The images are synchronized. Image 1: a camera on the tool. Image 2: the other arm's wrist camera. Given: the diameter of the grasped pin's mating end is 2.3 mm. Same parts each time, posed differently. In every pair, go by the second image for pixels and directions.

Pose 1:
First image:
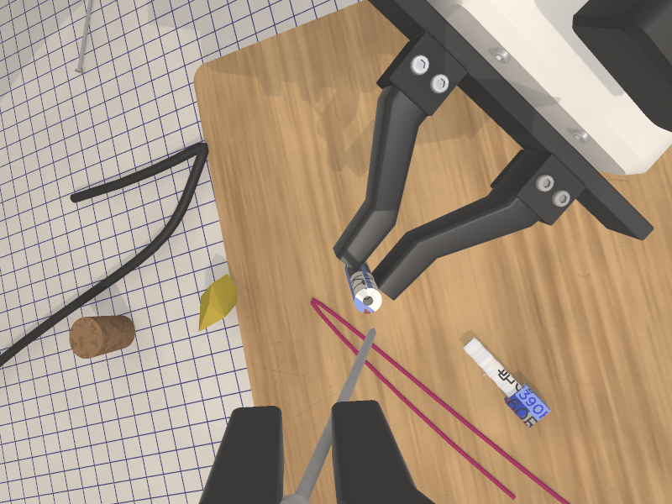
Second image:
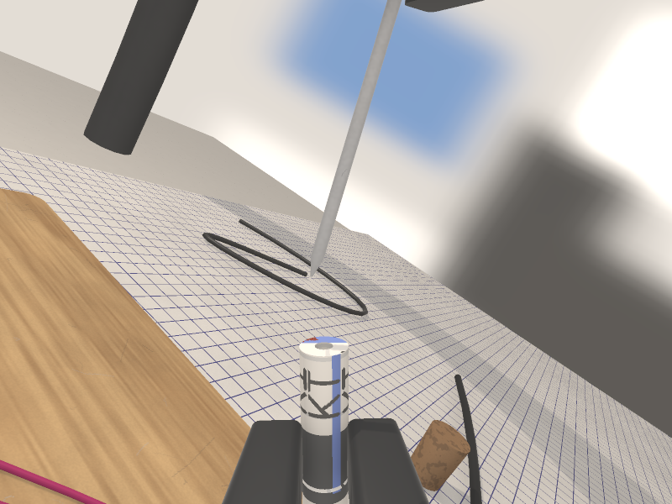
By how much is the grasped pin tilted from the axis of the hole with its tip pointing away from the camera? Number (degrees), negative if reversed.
-8
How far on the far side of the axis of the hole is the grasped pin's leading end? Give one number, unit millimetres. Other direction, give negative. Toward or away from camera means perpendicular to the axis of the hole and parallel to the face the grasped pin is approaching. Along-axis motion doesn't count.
+2.4
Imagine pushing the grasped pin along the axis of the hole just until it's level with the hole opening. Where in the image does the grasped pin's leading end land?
(312, 340)
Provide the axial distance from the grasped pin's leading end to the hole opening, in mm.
12.0 mm

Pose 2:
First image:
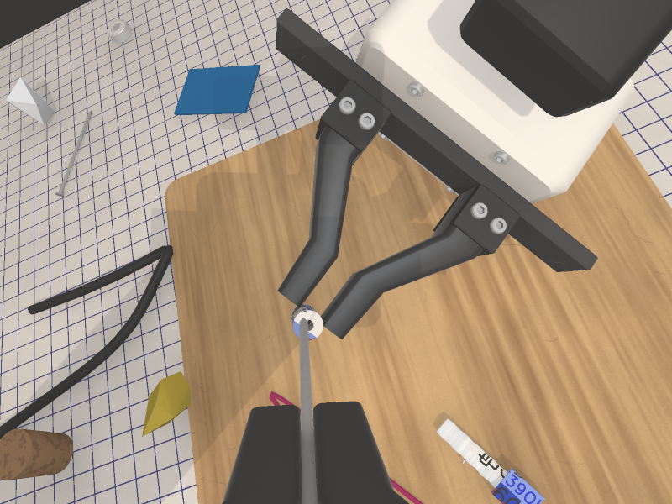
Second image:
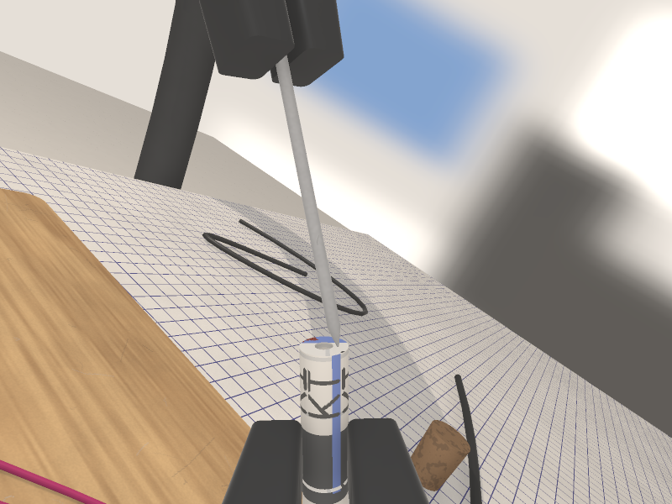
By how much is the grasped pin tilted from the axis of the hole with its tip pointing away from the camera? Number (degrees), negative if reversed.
-16
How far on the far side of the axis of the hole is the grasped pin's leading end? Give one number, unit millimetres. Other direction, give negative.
-0.9
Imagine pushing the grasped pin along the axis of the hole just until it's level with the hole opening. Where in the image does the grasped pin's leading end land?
(337, 347)
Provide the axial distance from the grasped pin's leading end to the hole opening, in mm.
0.2 mm

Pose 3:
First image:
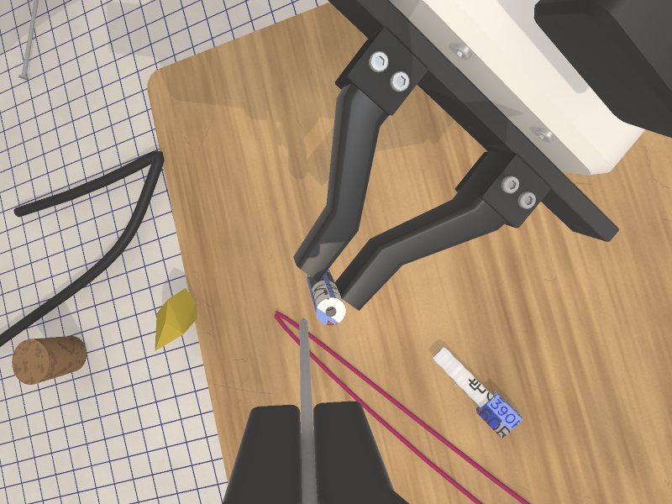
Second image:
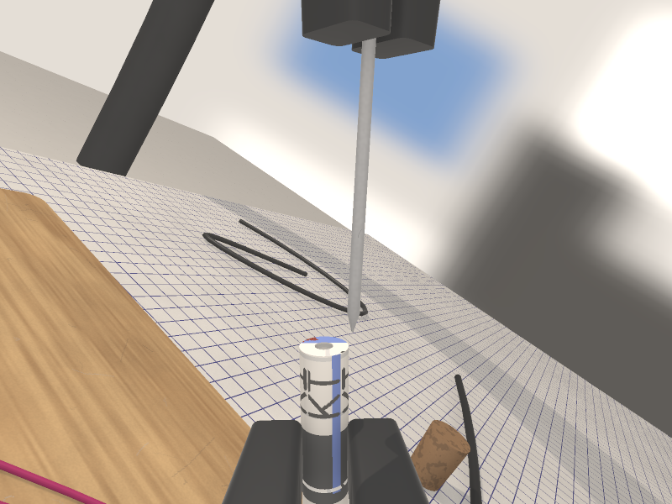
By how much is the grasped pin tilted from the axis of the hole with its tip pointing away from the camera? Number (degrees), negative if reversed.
-3
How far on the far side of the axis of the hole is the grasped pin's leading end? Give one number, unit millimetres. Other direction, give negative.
+6.2
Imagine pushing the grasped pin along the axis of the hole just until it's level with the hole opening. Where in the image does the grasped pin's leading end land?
(352, 332)
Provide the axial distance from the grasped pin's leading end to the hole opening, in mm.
0.2 mm

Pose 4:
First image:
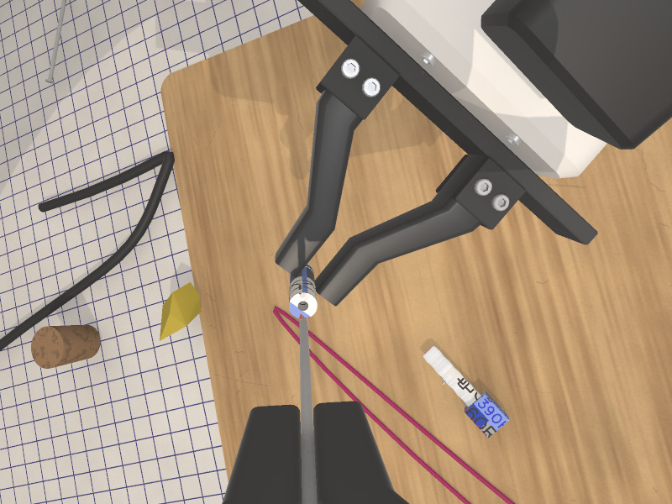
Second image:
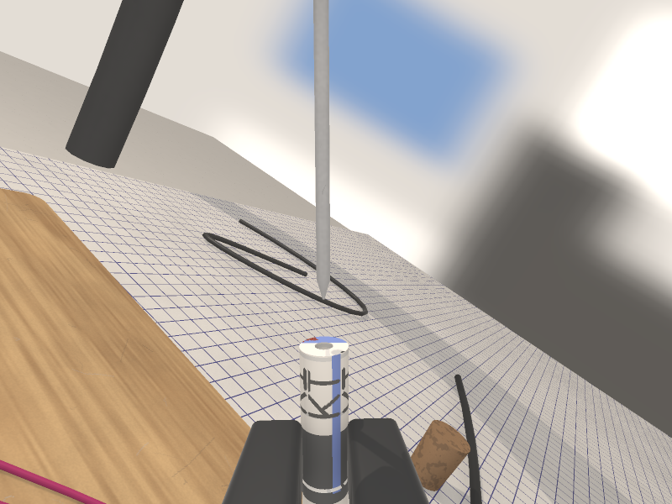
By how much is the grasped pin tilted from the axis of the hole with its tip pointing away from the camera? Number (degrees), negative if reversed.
0
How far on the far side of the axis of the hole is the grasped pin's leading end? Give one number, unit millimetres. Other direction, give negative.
0.0
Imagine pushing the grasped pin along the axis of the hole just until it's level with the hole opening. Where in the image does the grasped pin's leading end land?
(323, 345)
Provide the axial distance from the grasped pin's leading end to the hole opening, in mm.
8.5 mm

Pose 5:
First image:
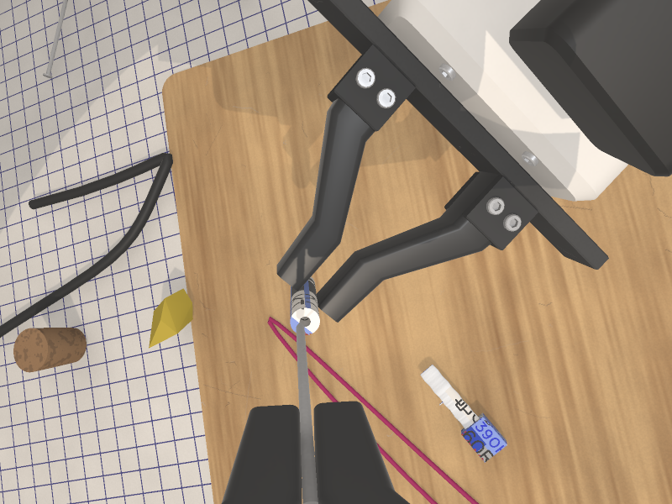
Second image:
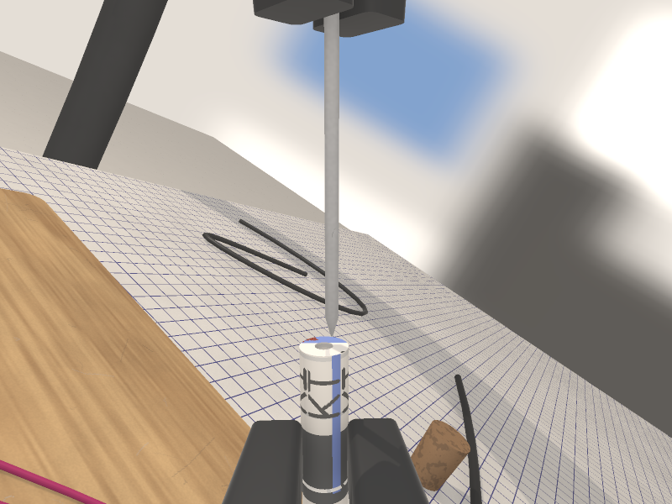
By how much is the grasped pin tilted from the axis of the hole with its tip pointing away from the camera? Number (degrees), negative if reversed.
+1
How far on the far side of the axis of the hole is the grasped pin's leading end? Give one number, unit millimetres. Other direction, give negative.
+0.7
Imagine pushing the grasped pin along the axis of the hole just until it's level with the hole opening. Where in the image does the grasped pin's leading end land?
(331, 344)
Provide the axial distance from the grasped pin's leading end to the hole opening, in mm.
1.5 mm
